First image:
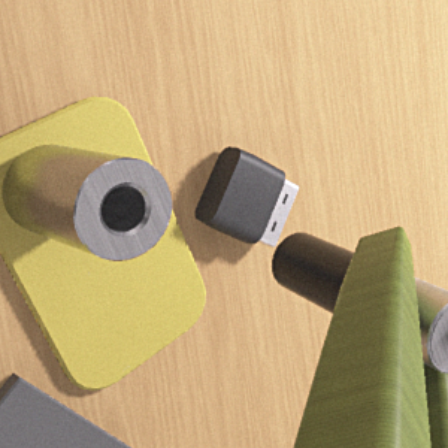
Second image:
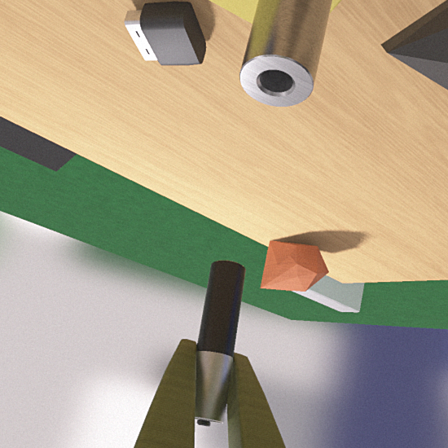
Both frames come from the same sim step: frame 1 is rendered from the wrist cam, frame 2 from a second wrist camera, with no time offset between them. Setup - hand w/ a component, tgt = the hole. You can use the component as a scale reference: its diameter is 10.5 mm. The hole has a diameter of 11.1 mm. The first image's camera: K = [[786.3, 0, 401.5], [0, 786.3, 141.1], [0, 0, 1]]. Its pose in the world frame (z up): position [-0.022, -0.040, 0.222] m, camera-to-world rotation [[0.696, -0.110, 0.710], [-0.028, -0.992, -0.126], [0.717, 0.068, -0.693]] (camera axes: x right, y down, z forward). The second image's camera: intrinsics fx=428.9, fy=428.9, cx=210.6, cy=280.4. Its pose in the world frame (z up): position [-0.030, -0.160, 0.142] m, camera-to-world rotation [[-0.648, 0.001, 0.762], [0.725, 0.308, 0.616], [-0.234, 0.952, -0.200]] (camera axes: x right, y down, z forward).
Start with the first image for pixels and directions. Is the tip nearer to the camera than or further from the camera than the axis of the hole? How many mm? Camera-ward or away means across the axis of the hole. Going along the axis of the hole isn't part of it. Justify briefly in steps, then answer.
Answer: The first image: tip at (296, 260), hole at (126, 209)
The second image: tip at (228, 266), hole at (275, 83)
Let g be the gap along the axis, d the offset away from the first image's camera, and s the offset downward in the first image
s ≈ 0.8 mm
In the first image it looks 30.6 mm out along the axis: 0.47 g + 0.88 d = 30.6
In the second image it looks 50.5 mm out along the axis: 0.8 g + 0.25 d - 0.55 s = 50.5
Solving: g = 63.4 mm, d = 0.9 mm
Answer: 0.9 mm further
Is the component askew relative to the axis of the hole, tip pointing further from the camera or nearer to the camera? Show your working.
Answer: Tip at (296, 260)
30 mm back along its center line: (396, 307)
If it were straight, that would be at (418, 294)
The difference has a component of 15.9 px nearer to the camera
At about 4.36 px/mm, that's 15.9 / 4.36 = 3.6 mm
Its back end leans asin(3.6 / 30) = 7° that way, so its tip points further from the camera
Answer: Further
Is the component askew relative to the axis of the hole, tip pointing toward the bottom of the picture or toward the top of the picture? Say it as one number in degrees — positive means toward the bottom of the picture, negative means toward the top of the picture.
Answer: -5
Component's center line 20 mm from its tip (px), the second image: (218, 331)
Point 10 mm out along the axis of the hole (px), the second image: (269, 110)
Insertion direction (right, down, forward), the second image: [0.23, -0.95, 0.20]
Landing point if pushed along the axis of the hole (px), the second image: (272, 82)
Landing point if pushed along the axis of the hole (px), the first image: (128, 213)
